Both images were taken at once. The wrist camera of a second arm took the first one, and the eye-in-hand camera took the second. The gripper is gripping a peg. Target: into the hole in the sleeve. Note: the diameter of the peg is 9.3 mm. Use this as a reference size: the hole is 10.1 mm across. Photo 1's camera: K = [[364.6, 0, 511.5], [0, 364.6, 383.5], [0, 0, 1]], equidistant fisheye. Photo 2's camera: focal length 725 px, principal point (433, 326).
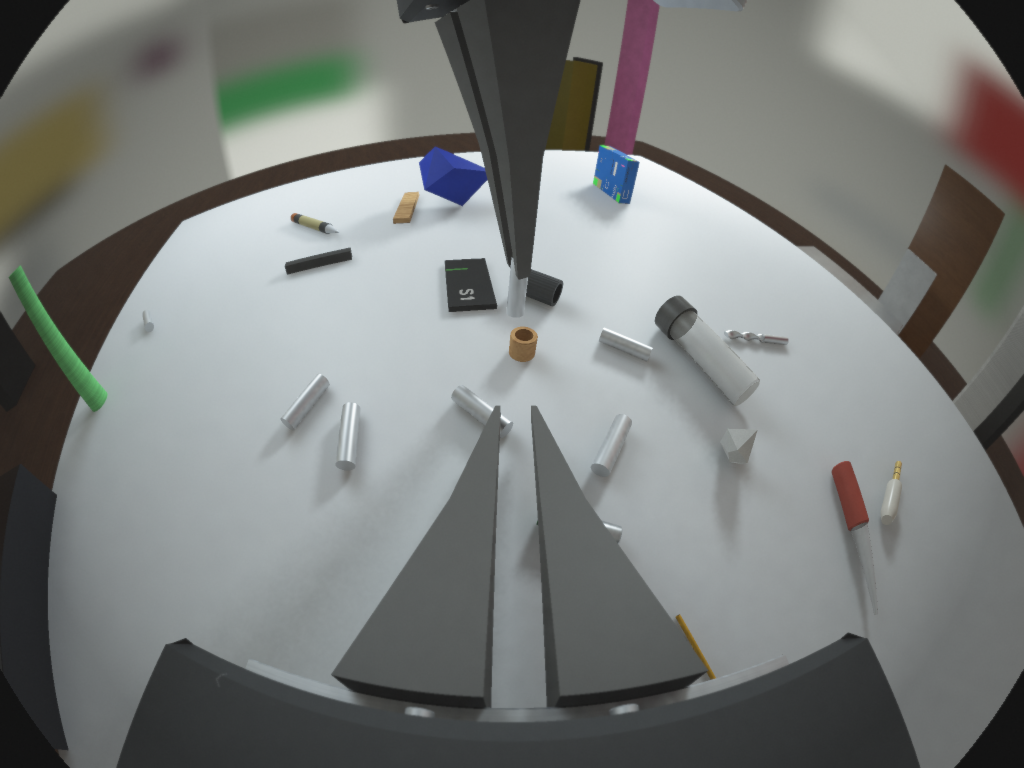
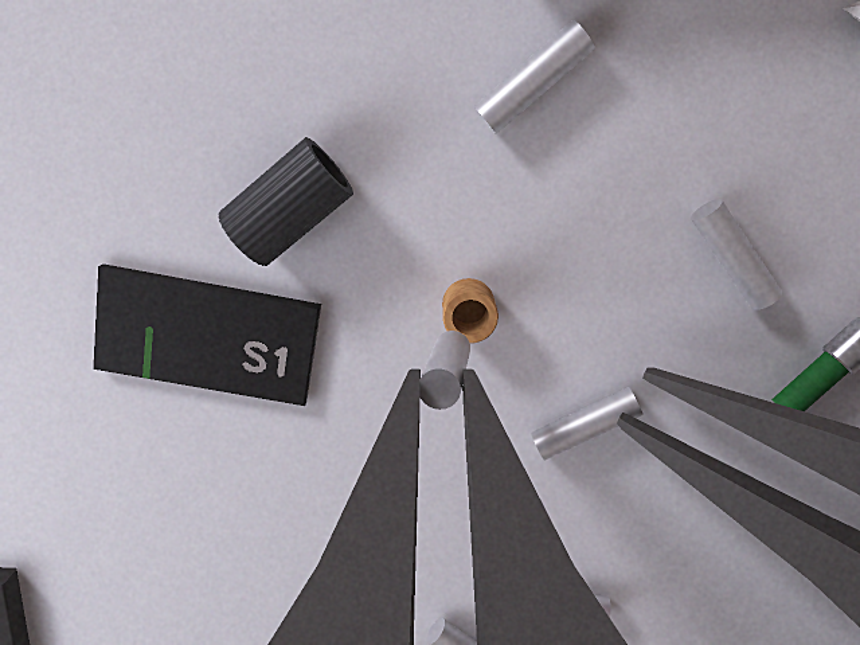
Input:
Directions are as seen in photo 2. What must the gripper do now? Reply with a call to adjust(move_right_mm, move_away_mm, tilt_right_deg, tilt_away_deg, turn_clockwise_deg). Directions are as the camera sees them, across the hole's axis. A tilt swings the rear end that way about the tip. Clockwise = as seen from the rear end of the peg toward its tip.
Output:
adjust(5.7, -3.7, 6, 4, 0)
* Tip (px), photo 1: (514, 313)
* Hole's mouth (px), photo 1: (524, 334)
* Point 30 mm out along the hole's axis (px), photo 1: (529, 289)
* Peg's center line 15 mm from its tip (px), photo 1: (517, 287)
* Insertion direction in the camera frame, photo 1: [-0.07, 0.66, 0.75]
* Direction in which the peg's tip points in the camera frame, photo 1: [-0.09, 0.75, 0.65]
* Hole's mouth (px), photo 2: (470, 317)
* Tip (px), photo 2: (452, 347)
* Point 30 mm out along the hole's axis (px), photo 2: (476, 356)
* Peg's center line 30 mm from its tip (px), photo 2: (440, 386)
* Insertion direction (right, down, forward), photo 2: [0.00, -0.31, 0.95]
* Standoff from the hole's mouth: 12 mm
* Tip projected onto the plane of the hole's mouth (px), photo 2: (451, 332)
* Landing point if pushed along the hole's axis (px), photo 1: (513, 330)
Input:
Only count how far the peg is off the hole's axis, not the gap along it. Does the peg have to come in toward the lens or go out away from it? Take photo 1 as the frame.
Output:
in
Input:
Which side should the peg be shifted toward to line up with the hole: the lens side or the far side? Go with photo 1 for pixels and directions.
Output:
the lens side
